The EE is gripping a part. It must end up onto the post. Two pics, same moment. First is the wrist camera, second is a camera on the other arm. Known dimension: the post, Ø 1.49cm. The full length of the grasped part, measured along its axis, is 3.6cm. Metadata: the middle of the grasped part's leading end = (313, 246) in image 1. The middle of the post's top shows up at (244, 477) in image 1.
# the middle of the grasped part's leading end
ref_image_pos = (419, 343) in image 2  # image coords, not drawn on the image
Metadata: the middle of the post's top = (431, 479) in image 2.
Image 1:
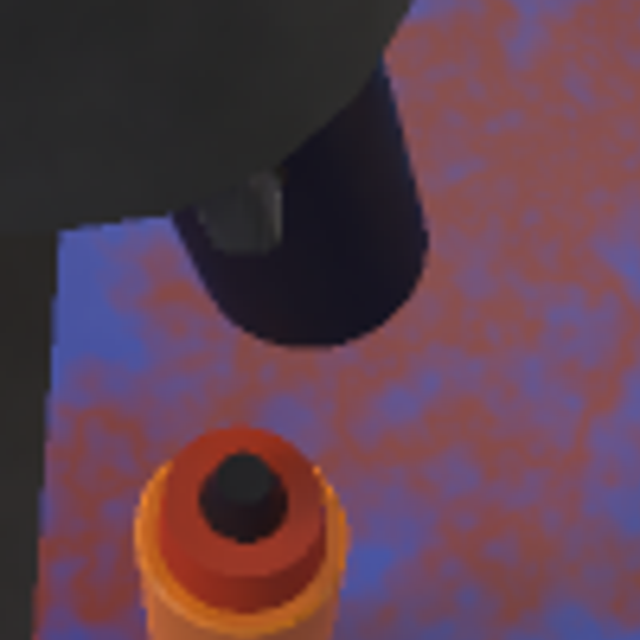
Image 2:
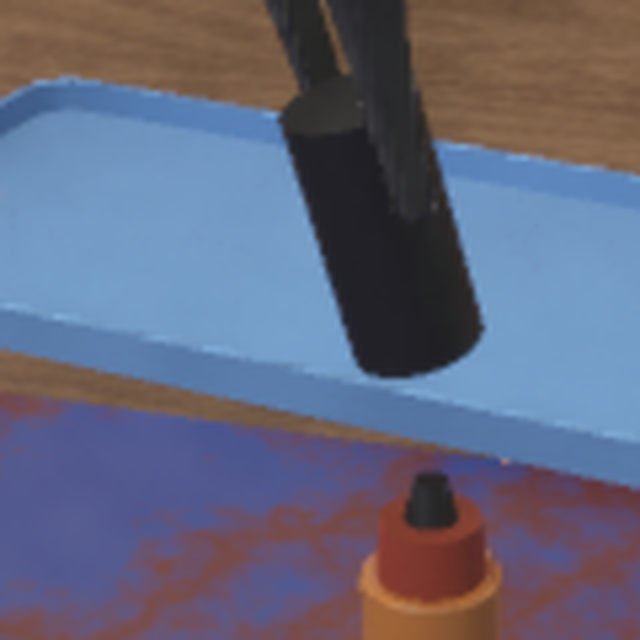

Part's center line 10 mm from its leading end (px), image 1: (286, 172)
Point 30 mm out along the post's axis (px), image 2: (430, 269)
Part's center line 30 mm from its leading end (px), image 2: (360, 142)
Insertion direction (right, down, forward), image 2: [-0.03, 0.87, 0.49]
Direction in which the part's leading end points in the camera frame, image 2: [0.21, 0.82, 0.53]
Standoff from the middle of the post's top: 11.8 mm
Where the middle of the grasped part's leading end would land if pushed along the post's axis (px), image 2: (419, 420)
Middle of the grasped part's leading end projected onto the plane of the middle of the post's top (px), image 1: (307, 313)
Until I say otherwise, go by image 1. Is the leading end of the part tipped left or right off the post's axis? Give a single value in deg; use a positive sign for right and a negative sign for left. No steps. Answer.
14
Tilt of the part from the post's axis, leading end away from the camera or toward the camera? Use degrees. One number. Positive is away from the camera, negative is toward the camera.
-3
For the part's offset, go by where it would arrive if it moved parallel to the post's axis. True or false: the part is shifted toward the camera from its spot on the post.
False
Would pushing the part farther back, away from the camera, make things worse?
Yes
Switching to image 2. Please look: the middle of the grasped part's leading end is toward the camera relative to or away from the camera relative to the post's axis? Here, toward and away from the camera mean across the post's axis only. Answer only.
Away
